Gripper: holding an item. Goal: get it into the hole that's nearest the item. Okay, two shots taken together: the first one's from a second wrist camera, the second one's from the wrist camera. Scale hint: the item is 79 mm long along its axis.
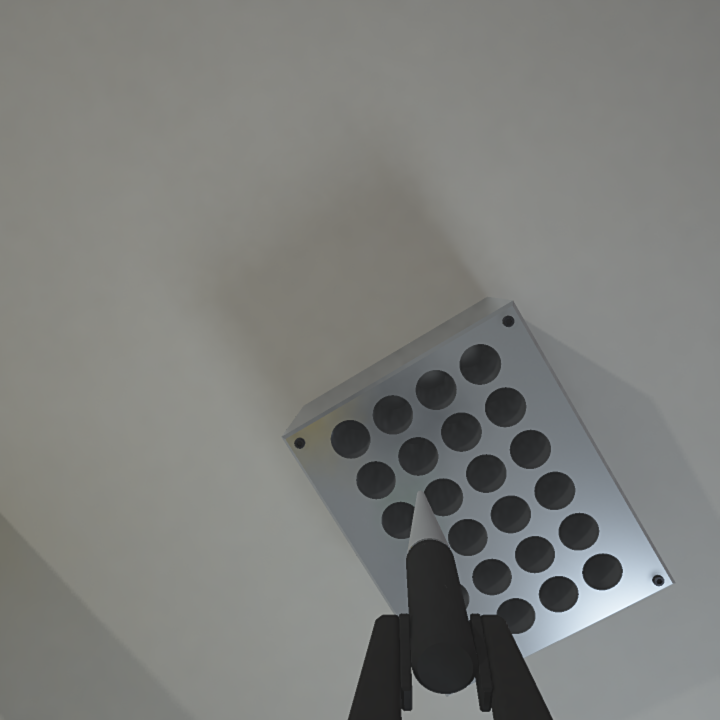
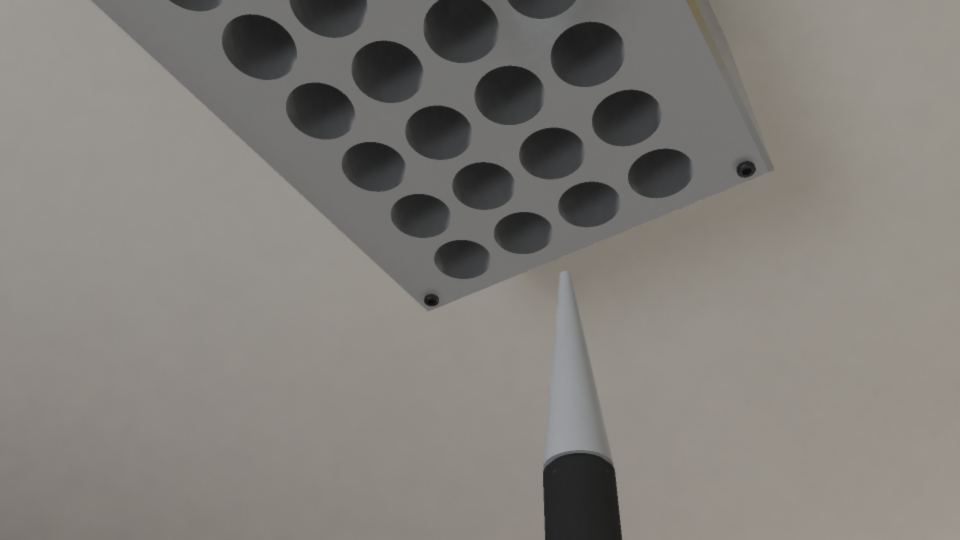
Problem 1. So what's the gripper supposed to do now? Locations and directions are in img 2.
It's lined up and straight, so slide it straight in.
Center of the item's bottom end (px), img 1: [420, 494]
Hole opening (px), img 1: [418, 456]
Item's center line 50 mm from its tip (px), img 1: [432, 578]
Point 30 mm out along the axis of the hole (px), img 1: [422, 484]
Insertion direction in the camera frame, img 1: [0.06, -0.14, 0.99]
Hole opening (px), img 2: [552, 154]
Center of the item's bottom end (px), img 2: [565, 274]
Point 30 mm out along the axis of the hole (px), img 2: [558, 247]
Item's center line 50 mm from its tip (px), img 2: [581, 514]
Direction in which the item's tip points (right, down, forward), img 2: [0.02, -0.74, 0.67]
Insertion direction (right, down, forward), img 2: [0.02, -0.74, 0.67]
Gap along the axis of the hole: 37.8 mm
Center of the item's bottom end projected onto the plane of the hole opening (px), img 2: [556, 154]
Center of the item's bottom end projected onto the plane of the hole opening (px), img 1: [415, 456]
